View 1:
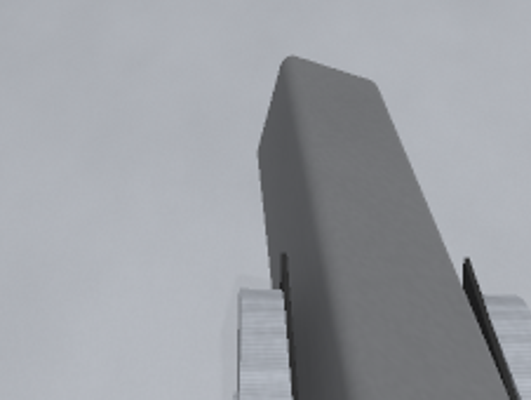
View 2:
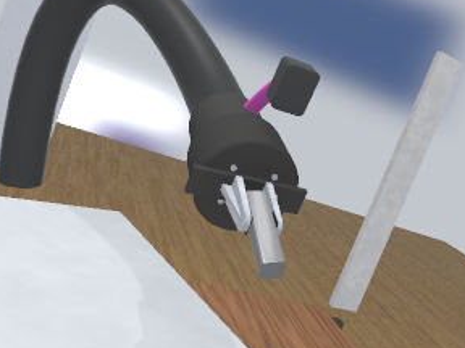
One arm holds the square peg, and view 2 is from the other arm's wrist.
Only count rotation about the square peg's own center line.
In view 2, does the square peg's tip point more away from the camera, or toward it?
Toward
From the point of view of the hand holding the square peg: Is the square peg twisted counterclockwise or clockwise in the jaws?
Clockwise
